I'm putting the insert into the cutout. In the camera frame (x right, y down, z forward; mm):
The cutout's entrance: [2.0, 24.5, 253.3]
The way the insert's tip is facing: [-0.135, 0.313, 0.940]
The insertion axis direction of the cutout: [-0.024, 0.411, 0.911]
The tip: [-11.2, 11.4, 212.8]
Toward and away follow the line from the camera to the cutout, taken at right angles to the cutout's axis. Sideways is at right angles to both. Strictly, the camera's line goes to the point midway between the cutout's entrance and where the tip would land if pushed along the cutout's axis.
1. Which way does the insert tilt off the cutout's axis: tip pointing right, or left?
left
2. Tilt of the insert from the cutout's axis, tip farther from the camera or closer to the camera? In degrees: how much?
farther, 6°
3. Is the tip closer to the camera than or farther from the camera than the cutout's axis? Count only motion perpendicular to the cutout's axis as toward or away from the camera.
closer
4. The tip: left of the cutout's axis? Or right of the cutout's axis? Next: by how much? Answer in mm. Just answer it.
left, 14.2 mm
